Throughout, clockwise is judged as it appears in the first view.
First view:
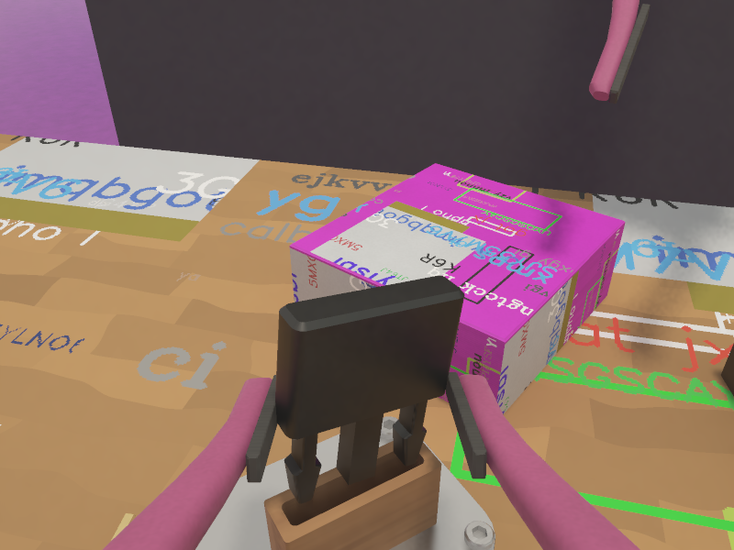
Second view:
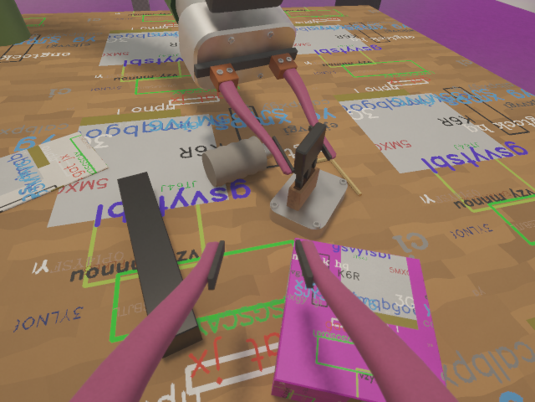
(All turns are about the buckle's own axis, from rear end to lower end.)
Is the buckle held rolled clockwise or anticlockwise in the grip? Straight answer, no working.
Anticlockwise
